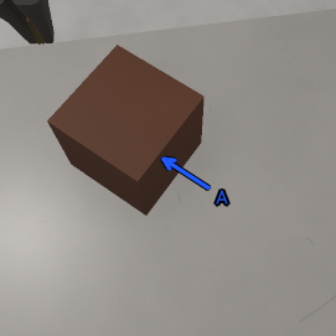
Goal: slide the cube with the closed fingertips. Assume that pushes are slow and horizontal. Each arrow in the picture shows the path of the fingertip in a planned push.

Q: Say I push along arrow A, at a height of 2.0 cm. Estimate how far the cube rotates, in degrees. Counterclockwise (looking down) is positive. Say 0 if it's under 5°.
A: 0
